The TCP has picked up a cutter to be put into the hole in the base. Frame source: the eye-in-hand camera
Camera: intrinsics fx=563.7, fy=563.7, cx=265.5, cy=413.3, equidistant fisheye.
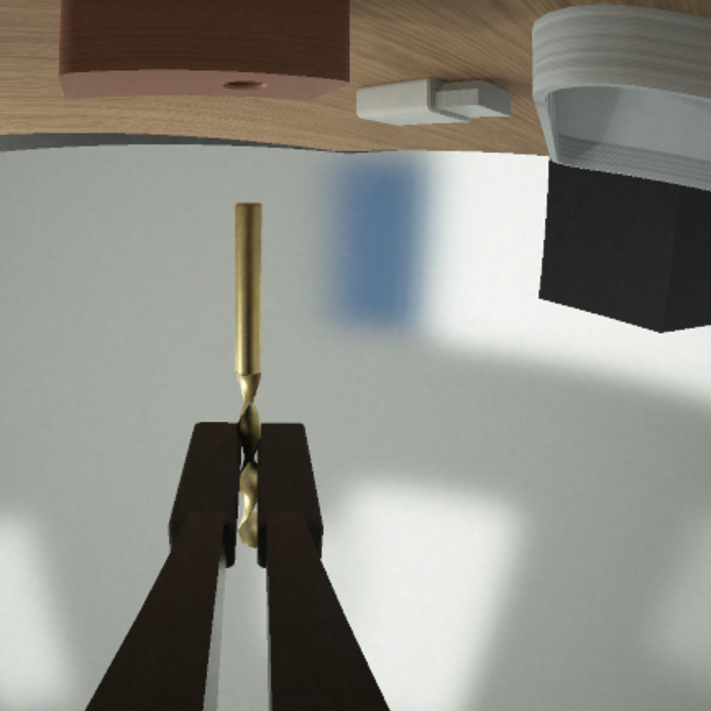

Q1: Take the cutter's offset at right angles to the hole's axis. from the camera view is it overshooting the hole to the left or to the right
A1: to the right
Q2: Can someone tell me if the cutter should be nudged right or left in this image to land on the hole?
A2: It should be nudged left.
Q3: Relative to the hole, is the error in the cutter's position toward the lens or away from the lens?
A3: Away from the lens
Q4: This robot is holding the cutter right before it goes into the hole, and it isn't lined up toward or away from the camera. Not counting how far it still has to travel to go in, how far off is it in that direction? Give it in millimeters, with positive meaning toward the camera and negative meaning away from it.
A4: -5.8 mm
